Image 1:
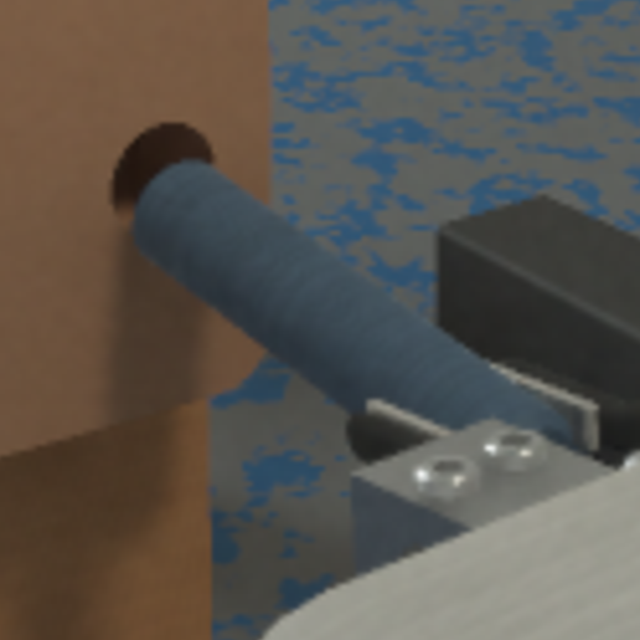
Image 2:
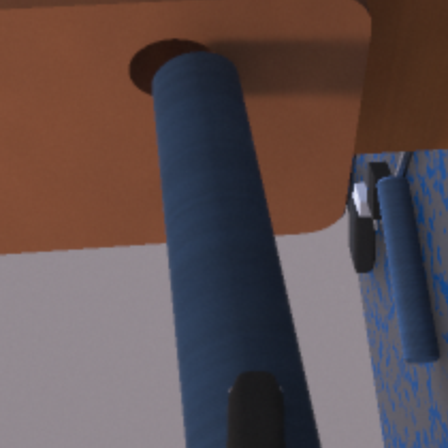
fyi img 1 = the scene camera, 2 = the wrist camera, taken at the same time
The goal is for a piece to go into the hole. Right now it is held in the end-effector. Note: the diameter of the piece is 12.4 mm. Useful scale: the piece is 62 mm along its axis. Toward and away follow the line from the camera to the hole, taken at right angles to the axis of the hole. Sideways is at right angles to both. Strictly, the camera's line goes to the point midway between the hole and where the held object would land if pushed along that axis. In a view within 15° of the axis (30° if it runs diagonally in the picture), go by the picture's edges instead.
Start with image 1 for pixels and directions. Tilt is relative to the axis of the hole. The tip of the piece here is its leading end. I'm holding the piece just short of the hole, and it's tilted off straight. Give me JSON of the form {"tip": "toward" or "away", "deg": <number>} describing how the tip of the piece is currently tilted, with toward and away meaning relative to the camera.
{"tip": "toward", "deg": 7}
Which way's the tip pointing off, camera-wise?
Toward the camera.
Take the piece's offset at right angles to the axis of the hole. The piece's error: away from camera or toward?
Away from the camera.
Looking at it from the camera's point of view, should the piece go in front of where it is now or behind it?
front
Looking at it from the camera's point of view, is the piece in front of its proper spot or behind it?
behind
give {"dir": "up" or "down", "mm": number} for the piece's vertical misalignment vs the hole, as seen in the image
{"dir": "down", "mm": 2.0}
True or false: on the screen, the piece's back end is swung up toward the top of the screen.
False
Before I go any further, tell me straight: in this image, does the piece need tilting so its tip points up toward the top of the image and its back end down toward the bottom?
No
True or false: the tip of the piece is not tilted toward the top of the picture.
False
